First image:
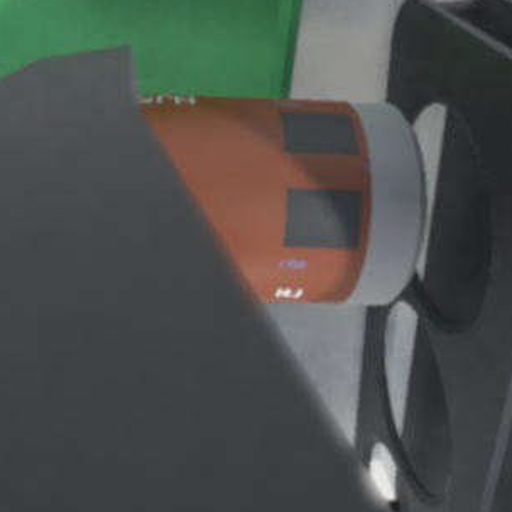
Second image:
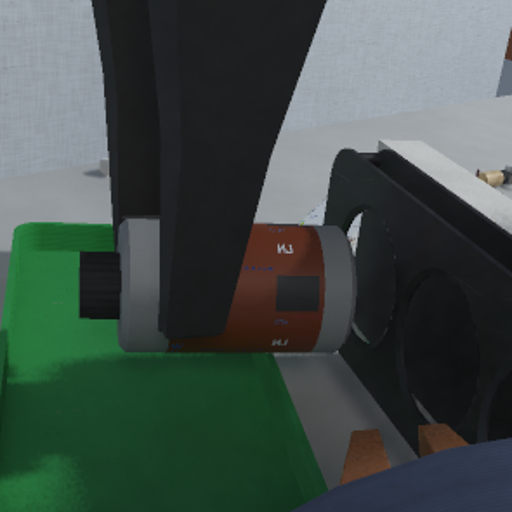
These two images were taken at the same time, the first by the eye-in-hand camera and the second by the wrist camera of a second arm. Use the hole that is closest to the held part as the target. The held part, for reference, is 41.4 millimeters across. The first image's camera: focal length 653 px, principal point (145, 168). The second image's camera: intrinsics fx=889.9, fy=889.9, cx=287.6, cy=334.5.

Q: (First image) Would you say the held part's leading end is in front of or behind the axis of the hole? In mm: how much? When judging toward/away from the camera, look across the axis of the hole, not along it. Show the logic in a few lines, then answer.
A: The first image: leading end at (387, 203), hole at (433, 212)
The second image: leading end at (338, 289), hole at (362, 277)
Let g be the gap along the axis, d the offset away from the first image's camera, and s the offset downward in the first image
s ≈ -2.4 mm
In the first image it looks 8.6 mm out along the axis: 0.93 g + 0.36 d = 8.6
In the second image it looks 3.8 mm across the axis (down is positive): 0.99 d - 0.13 s = 3.8
Solving: g = 7.9 mm, d = 3.5 mm
Answer: Behind, 3.5 mm
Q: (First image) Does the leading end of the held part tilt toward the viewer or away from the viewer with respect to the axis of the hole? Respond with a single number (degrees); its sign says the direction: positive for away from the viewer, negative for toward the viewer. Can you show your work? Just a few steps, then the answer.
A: If it were straight, the held part would be seen about 72° from end-on
It's seen about 69° from end-on
Its tail end leans 72 - 69 = 3° toward the viewer, so its leading end points away from the viewer
Answer: +3
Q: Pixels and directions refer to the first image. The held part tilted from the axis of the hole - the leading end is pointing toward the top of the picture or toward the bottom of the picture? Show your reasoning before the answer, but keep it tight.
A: Leading end at (387, 203)
30 mm back along its center line: (242, 198)
If it were straight, that would be at (241, 213)
The difference has a component of 15.4 px toward the top of the picture
At about 4.81 px/mm, that's 15.4 / 4.81 = 3.2 mm
Its tail end leans asin(3.2 / 30) = 6° that way, so its leading end points toward the bottom of the picture
Answer: Down
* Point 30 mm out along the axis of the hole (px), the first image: (283, 222)
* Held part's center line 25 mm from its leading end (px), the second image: (264, 288)
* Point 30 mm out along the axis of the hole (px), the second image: (276, 279)
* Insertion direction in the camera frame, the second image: [0.94, -0.05, 0.34]
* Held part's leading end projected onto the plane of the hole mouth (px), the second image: (360, 288)
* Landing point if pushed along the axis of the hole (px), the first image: (425, 200)
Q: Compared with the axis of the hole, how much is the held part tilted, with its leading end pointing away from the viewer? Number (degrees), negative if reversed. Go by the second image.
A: -6
